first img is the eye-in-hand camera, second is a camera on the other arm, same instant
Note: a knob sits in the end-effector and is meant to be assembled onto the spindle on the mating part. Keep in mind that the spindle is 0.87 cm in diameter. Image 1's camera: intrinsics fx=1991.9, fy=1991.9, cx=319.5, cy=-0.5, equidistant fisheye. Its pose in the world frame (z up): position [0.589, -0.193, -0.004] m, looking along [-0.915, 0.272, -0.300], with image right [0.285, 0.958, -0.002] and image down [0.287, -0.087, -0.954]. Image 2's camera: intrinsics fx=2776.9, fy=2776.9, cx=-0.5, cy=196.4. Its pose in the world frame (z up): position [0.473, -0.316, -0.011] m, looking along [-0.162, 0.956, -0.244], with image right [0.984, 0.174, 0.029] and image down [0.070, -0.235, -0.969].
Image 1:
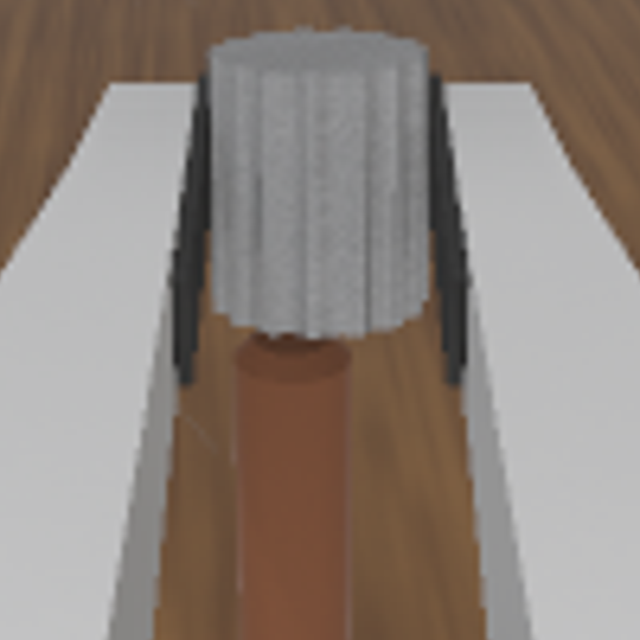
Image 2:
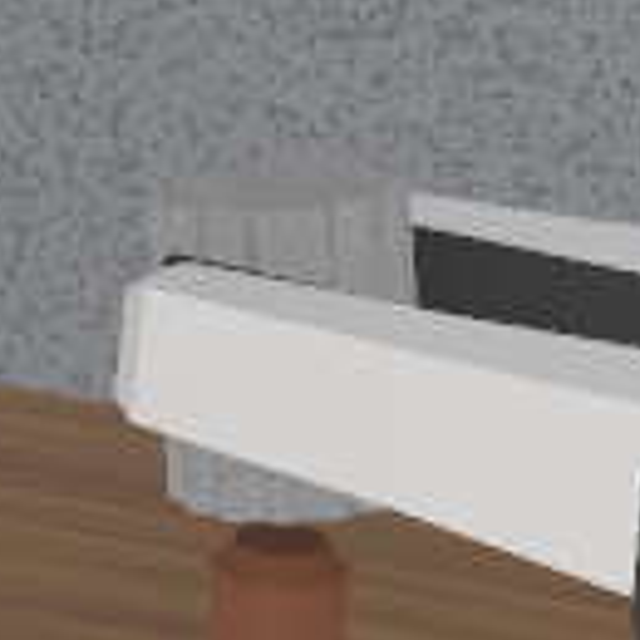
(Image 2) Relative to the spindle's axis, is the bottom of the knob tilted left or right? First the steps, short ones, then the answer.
Bottom at (296, 483)
10 mm back along its center line: (285, 322)
If it were straight, that would be at (305, 324)
The difference has a component of 19.9 px left
At about 16.9 px/mm, that's 19.9 / 16.9 = 1.2 mm
Its upper end leans asin(1.2 / 10) = 7° that way, so its bottom points right
Answer: Right

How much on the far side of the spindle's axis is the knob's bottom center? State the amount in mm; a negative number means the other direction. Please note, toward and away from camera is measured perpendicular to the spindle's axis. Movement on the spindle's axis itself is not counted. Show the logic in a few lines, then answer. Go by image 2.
Image 2: bottom at (296, 483), spindle at (281, 539)
Image 1: bottom at (319, 301), spindle at (292, 337)
Let g be the gap along the axis, d the offset away from image 2's camera, and s the offset to the right in image 2
s ≈ 0.7 mm
In image 2 it looks 3.4 mm out along the axis: 0.93 g + 0.36 d = 3.4
In image 1 it looks 2.0 mm across the axis (right is positive): 0.95 d + 0.32 s = 2.0
Solving: g = 2.9 mm, d = 1.9 mm
Answer: 1.9

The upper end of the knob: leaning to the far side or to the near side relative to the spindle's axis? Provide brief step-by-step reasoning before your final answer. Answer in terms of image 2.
Bottom at (296, 483)
10 mm back along its center line: (285, 322)
If it were straight, that would be at (305, 324)
The difference has a component of 1.9 px to the far side
At about 4.76 px/mm, that's 1.9 / 4.76 = 0.4 mm
Its upper end leans asin(0.4 / 10) = 2° that way, so its bottom points to the near side
Answer: Far side

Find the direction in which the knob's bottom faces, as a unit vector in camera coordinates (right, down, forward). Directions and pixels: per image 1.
[0.00, 0.98, 0.18]

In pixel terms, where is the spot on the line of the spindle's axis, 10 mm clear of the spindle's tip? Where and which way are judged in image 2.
(290, 380)

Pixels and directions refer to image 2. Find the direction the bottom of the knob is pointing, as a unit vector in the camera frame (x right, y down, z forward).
[0.08, 0.98, 0.19]

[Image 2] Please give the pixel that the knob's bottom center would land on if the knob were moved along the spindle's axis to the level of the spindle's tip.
(293, 529)

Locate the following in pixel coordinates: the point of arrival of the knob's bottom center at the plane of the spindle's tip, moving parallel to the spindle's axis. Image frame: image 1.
(319, 337)

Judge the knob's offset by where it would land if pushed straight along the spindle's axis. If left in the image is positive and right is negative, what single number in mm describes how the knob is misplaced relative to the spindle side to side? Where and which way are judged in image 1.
-2.0 mm

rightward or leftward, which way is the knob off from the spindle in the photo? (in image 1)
rightward

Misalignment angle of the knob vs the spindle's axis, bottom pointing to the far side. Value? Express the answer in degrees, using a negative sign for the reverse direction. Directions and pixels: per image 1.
-7
